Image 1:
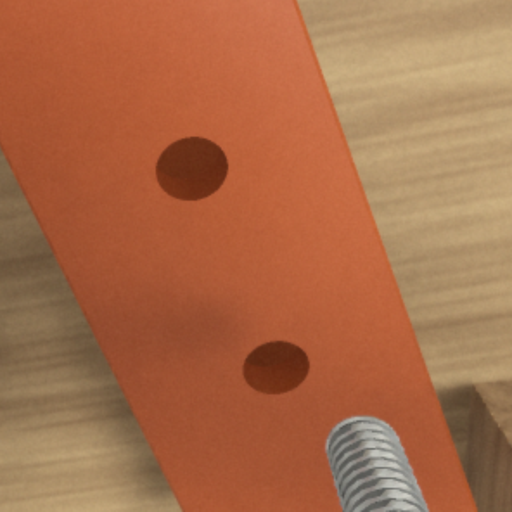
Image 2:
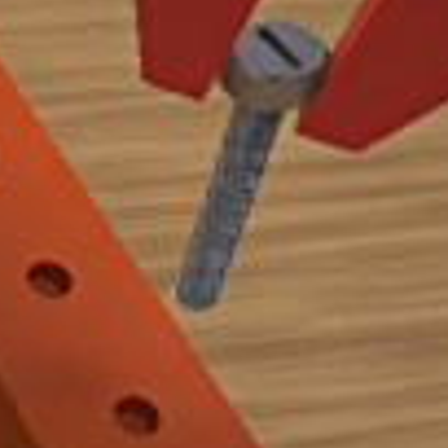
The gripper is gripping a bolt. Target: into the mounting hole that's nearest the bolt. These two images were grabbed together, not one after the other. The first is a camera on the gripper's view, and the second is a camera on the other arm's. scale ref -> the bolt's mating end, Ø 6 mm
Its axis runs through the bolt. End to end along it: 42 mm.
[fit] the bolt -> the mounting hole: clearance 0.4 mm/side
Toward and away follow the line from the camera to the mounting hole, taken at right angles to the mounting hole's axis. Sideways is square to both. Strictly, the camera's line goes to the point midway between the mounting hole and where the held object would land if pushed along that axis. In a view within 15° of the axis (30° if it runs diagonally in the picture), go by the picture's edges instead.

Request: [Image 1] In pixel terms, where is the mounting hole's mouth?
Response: (276, 368)
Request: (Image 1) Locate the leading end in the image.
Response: (361, 444)
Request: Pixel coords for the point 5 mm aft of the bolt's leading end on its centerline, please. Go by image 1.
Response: (374, 482)
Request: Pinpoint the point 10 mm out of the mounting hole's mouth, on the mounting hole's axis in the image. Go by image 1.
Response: (300, 436)
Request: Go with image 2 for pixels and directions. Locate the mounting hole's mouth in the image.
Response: (137, 416)
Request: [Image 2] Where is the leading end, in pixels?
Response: (194, 296)
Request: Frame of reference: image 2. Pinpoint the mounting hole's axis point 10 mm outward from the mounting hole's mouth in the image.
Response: (163, 378)
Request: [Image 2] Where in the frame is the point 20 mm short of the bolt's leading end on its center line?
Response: (232, 186)
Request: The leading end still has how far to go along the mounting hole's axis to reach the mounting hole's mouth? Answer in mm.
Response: 19.2 mm
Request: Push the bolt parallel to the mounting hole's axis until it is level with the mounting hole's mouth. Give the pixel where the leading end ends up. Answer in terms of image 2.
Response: (143, 373)
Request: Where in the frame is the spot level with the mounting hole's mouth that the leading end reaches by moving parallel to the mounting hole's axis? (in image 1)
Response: (302, 308)
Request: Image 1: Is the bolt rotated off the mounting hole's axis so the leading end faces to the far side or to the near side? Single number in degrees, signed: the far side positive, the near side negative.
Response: 10.4
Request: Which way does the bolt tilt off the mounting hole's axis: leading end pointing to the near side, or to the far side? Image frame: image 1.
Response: far side
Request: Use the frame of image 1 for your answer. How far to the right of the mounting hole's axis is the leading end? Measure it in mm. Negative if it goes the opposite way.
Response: 4.6
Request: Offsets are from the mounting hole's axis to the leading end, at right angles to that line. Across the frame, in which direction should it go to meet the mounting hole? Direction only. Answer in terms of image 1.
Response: left
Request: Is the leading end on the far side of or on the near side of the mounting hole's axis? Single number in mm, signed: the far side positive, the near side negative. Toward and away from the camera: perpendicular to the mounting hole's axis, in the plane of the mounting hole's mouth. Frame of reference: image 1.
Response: -6.1
